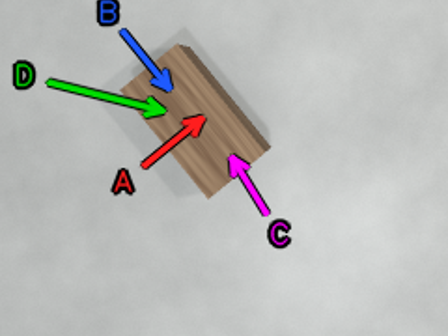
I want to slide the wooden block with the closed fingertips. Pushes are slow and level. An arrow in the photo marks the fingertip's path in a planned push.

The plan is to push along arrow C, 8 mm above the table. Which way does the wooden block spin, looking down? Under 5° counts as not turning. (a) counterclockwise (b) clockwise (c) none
c
